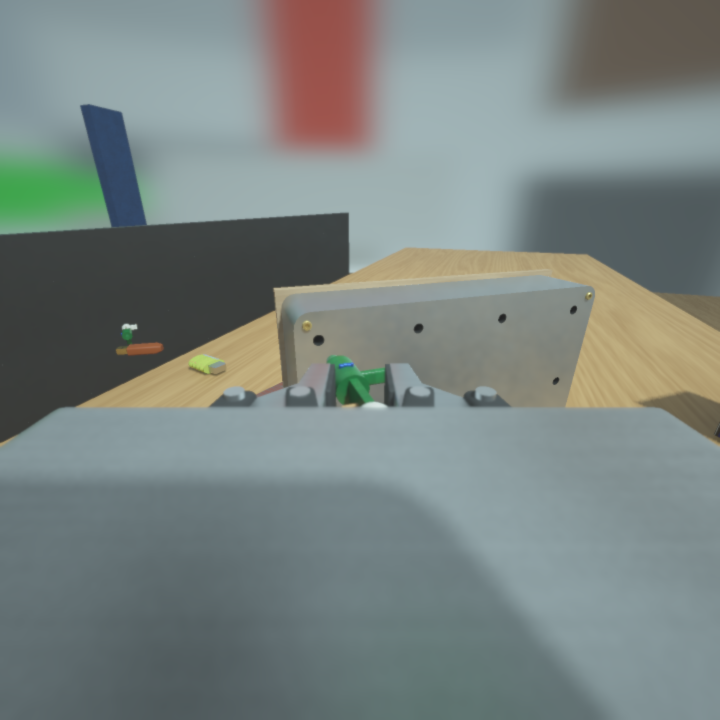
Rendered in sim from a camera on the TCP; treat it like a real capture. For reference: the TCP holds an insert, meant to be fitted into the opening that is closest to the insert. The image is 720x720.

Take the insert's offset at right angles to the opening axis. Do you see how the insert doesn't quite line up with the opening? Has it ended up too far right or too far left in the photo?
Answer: It's ended up too far left.
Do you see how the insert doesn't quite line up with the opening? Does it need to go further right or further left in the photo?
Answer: It needs to go further right.
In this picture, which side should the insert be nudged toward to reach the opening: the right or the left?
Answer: It should be nudged toward the right.
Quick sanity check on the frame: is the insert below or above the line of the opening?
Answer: Above
